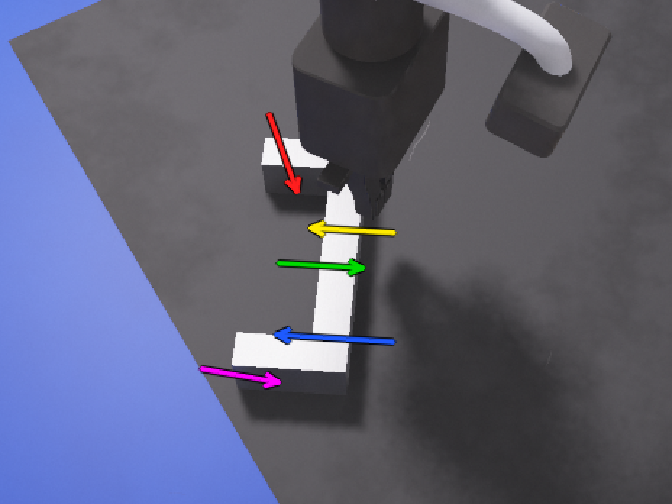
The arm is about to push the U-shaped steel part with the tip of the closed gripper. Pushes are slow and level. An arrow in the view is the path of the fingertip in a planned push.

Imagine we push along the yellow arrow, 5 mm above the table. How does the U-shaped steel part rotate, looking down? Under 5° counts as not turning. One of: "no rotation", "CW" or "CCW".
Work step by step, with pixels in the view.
The push goes from (393, 232) to (311, 228).
In the view, it goes mostly left.
The center of mass is at (321, 262). Projected to the push's height, it's at (322, 270).
The push's line passes above the center of mass.
Pushing left, above the center of mass, turns it counterclockwise.
Answer: CCW
